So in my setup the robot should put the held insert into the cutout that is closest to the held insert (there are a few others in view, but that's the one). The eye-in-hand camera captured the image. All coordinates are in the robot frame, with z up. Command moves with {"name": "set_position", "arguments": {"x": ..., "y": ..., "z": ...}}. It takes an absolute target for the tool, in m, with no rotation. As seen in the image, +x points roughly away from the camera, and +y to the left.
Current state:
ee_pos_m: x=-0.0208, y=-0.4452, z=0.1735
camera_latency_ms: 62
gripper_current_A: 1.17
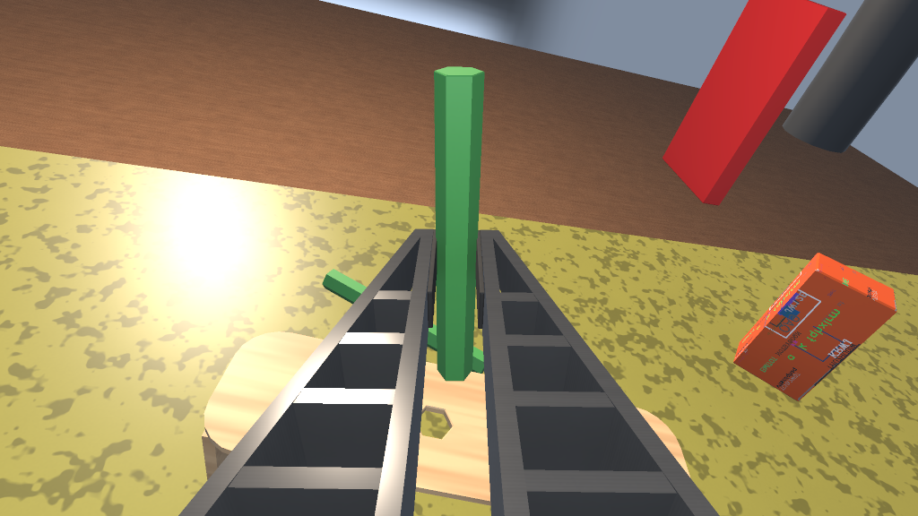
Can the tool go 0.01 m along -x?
{"name": "set_position", "arguments": {"x": -0.0308, "y": -0.4452, "z": 0.1735}}
